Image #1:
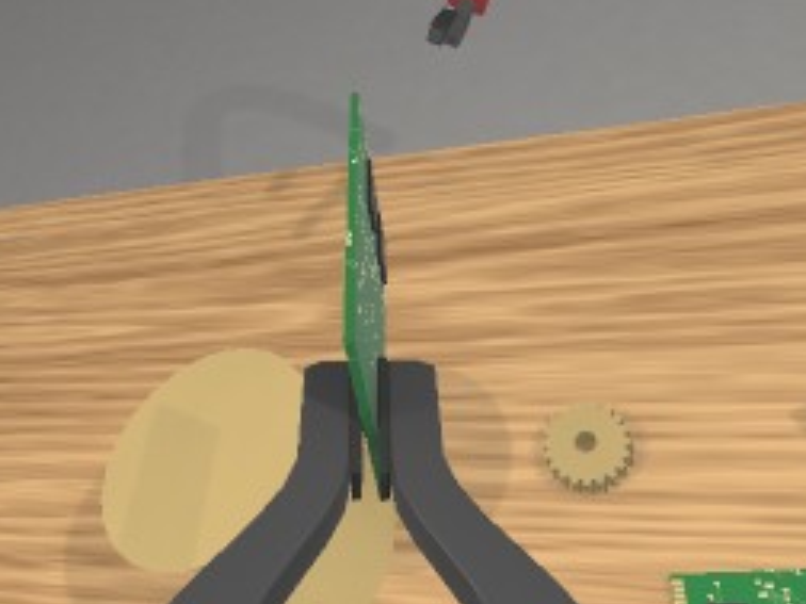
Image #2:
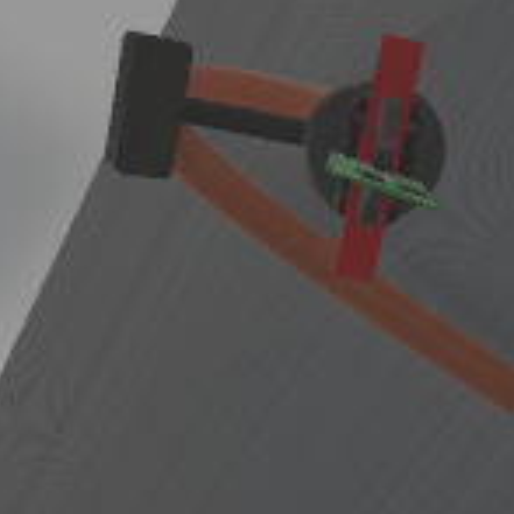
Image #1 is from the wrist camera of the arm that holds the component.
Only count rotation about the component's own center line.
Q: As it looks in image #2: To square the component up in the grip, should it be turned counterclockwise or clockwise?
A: Counterclockwise

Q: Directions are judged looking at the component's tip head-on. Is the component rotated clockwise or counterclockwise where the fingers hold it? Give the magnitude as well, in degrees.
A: 8.1° clockwise

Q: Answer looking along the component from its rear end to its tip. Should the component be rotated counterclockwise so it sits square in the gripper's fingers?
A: No

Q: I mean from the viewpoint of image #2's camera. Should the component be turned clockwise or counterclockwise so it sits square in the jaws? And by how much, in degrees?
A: 8.1° counterclockwise
